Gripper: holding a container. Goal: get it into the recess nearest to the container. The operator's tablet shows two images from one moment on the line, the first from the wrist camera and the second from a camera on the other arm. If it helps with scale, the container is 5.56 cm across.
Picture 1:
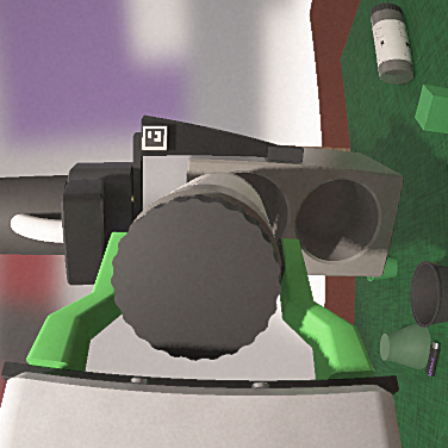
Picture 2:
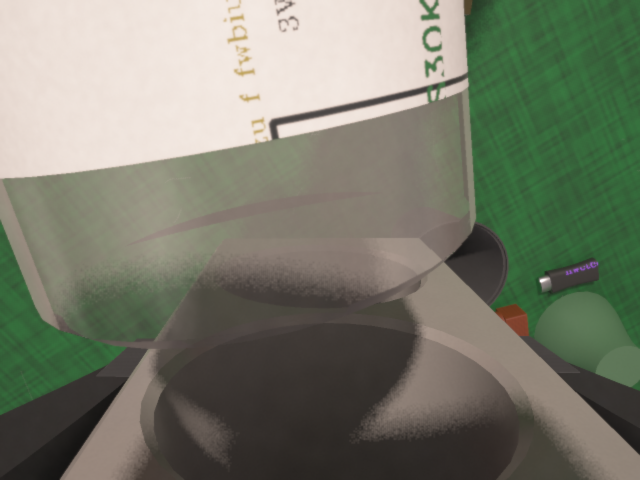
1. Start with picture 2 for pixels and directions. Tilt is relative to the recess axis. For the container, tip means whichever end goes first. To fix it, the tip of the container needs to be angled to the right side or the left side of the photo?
It needs to be angled to the left side.
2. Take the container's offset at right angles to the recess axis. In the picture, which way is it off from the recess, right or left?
left
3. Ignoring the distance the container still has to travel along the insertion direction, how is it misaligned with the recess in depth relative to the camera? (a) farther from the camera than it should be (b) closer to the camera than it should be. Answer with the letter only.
b
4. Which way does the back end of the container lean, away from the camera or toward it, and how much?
Toward the camera, 5 degrees.
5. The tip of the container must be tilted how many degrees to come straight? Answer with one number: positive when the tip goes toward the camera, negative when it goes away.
+5°
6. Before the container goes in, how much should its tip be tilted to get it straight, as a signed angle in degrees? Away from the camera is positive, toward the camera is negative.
-5°
